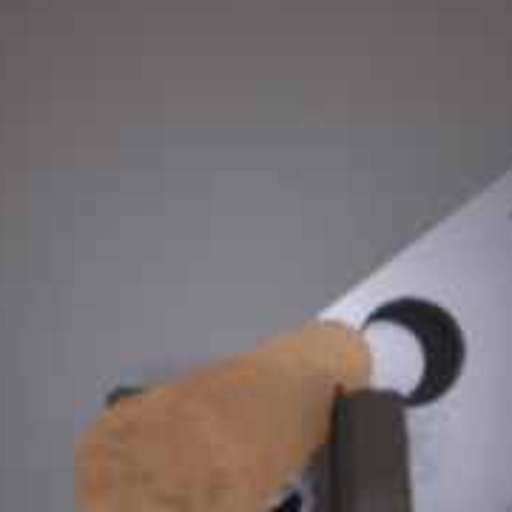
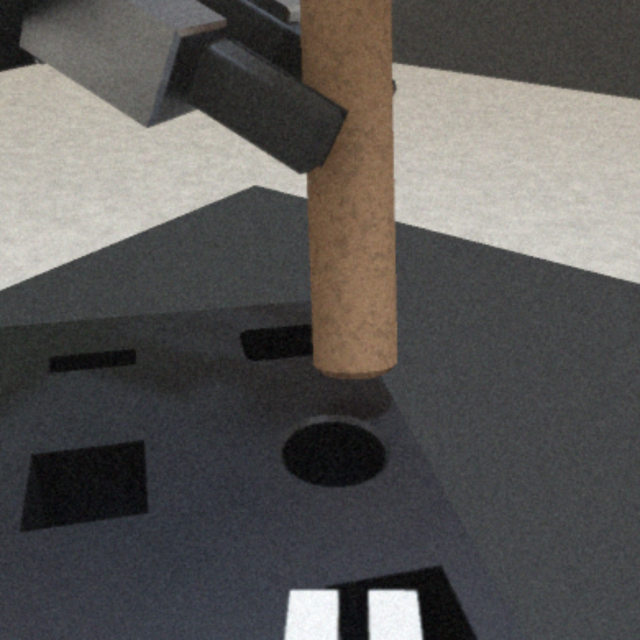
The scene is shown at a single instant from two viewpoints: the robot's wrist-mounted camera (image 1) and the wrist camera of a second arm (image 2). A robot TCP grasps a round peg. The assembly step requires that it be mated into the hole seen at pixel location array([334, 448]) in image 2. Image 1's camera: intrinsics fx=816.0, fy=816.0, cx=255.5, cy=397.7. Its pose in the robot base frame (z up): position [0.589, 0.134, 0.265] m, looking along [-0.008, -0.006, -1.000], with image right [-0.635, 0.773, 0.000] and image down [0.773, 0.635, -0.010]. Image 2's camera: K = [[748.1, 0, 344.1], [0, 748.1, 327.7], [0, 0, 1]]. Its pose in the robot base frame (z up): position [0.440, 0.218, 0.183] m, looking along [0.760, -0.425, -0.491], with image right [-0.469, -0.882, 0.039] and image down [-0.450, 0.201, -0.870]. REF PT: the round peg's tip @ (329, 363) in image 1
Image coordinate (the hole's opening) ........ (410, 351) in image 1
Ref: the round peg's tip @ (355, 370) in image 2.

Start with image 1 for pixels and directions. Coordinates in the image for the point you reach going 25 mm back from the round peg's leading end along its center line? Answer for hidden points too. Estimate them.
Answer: (305, 380)
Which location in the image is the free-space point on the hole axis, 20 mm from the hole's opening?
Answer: (428, 345)
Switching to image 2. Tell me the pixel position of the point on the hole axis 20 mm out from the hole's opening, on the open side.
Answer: (337, 374)
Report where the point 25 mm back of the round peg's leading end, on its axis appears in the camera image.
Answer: (352, 267)
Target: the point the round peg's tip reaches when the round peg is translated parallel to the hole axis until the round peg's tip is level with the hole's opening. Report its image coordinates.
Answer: (354, 400)
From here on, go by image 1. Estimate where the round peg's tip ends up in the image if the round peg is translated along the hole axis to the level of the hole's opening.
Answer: (325, 365)
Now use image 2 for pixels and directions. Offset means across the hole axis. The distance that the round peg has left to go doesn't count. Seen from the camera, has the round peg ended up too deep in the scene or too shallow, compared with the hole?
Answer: Too deep
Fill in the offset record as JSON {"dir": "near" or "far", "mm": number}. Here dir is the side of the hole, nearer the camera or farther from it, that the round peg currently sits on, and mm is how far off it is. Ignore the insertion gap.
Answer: {"dir": "far", "mm": 19.3}
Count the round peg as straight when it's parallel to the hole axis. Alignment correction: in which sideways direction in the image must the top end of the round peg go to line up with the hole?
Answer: Right
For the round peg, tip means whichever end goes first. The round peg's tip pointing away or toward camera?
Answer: toward
